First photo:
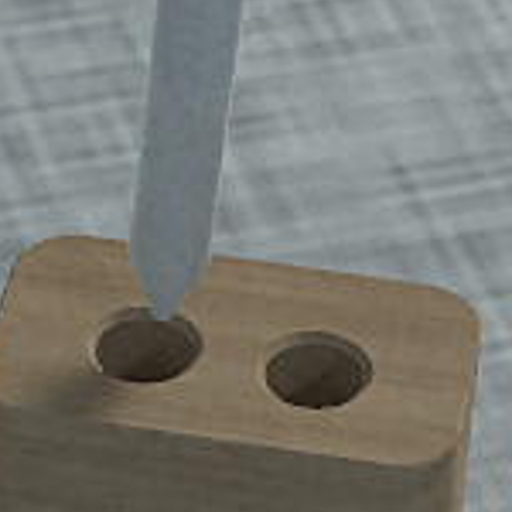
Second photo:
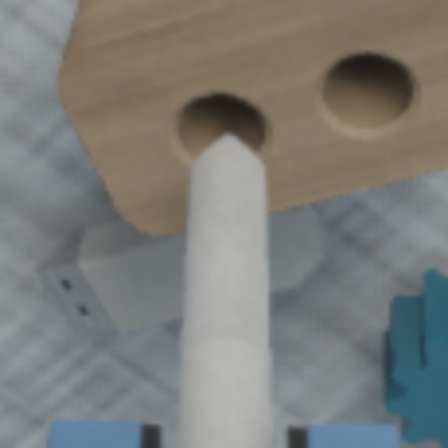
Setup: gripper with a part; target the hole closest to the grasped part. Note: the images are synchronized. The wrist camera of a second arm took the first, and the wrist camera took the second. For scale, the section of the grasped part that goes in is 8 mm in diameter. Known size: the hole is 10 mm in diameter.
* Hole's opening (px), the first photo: (144, 344)
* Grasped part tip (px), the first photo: (161, 314)
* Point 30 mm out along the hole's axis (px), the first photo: (142, 87)
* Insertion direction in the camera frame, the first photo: [-0.05, 0.61, 0.79]
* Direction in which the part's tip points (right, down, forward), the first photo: [-0.15, 0.64, 0.75]
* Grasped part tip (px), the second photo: (228, 142)
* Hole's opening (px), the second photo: (220, 135)
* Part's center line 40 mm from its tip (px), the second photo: (225, 371)
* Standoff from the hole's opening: 3 mm
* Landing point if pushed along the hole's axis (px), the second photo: (230, 125)
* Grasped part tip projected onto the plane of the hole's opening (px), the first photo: (161, 340)
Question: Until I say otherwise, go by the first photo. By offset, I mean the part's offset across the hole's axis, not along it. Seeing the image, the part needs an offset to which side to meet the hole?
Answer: The left
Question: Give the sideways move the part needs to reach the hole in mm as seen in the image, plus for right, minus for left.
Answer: -2 mm
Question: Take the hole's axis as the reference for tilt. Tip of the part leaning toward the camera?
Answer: Yes
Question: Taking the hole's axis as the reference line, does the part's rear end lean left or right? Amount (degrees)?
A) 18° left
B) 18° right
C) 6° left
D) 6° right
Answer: D
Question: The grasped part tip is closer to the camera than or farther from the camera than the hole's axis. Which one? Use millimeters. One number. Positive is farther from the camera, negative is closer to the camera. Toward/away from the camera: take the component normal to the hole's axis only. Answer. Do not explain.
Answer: 1
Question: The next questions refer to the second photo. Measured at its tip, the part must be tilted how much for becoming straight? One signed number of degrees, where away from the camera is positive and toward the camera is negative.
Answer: -6°
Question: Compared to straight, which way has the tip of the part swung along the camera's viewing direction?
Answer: Away from the camera
